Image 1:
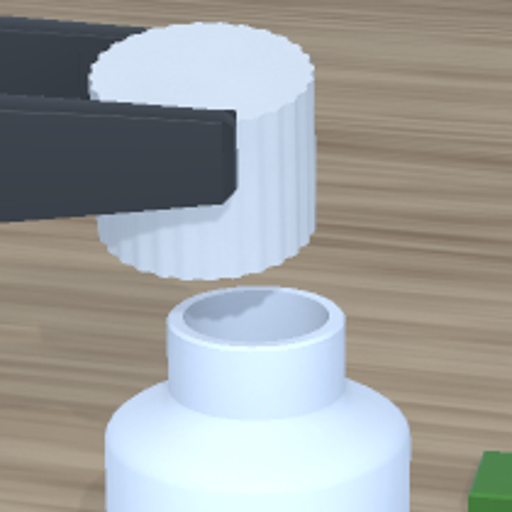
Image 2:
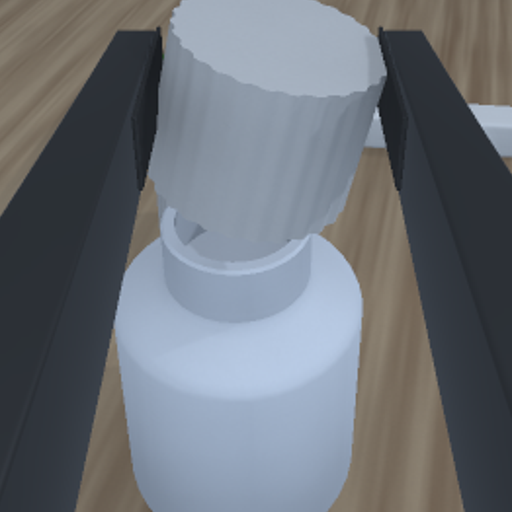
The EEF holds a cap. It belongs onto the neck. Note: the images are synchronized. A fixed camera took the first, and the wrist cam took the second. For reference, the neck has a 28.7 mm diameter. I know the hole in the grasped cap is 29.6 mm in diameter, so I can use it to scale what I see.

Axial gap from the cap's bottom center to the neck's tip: 16 mm
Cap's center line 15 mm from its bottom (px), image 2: (265, 99)

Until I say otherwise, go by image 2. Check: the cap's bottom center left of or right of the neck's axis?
Right

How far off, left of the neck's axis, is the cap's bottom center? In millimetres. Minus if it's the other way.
-2
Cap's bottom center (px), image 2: (247, 172)
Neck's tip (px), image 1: (256, 315)
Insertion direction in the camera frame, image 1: [0.01, 0.96, 0.28]
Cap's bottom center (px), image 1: (206, 223)
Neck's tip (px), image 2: (236, 218)
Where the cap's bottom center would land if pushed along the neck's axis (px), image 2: (249, 245)

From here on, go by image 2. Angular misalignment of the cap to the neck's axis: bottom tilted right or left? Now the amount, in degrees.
12° left

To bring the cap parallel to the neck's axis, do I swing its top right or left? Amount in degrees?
12° left
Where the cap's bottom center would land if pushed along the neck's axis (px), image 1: (208, 320)
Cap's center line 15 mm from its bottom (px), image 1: (203, 139)

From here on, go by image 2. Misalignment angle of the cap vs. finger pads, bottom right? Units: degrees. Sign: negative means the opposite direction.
-12

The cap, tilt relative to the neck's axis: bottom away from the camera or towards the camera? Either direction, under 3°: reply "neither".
neither
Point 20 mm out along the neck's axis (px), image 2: (234, 130)
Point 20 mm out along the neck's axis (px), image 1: (254, 197)

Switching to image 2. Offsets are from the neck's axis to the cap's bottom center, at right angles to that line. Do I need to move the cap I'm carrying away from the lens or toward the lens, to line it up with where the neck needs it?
I need to move it away from the lens.

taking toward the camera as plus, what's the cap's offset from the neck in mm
+8 mm

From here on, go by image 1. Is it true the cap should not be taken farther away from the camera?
No

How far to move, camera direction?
2 mm away from the camera.

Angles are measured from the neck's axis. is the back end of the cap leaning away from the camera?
no

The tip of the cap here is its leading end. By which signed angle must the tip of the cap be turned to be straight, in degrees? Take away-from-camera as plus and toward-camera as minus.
-12°

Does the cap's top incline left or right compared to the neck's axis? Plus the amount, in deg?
1° left
